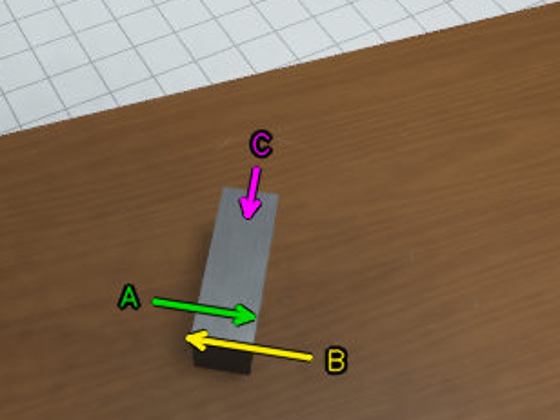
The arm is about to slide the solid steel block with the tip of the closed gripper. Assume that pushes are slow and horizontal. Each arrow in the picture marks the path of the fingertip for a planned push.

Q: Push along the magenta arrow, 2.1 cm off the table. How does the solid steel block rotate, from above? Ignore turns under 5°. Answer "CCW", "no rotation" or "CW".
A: no rotation
